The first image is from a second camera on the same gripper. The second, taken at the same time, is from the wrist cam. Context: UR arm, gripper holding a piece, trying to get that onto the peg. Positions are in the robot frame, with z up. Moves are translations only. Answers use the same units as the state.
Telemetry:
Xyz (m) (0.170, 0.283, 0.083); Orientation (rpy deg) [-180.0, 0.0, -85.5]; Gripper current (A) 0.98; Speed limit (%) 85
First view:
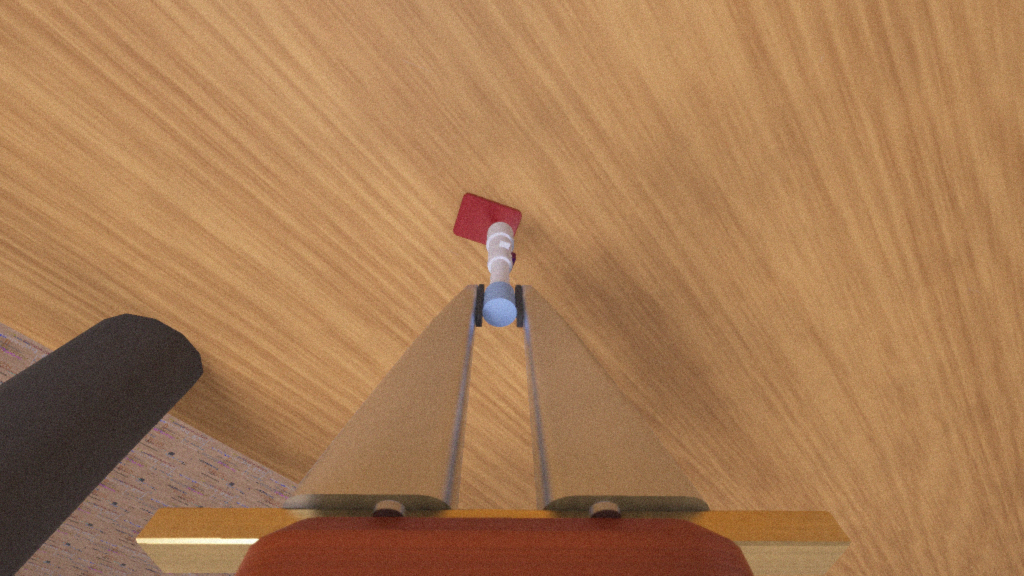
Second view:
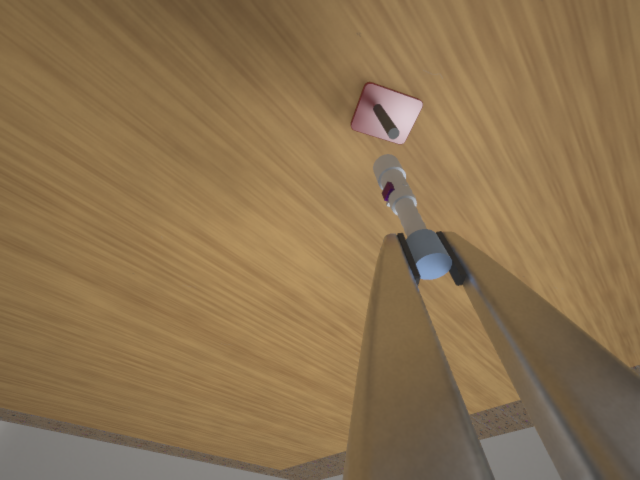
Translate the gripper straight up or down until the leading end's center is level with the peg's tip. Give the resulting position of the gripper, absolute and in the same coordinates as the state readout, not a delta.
(0.170, 0.283, 0.081)

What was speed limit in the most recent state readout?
85%
